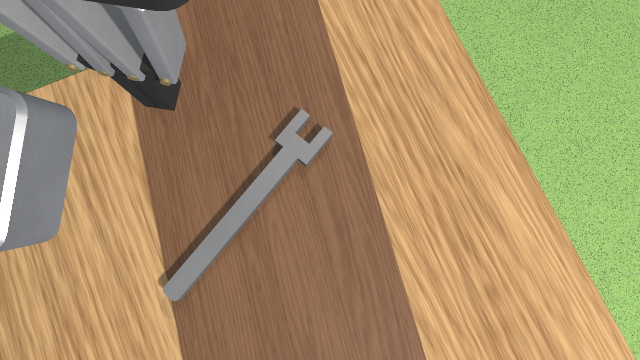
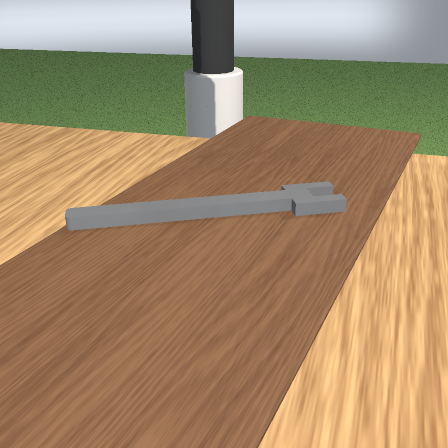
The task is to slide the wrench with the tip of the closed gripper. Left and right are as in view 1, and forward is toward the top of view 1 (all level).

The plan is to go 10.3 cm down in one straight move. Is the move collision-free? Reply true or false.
true
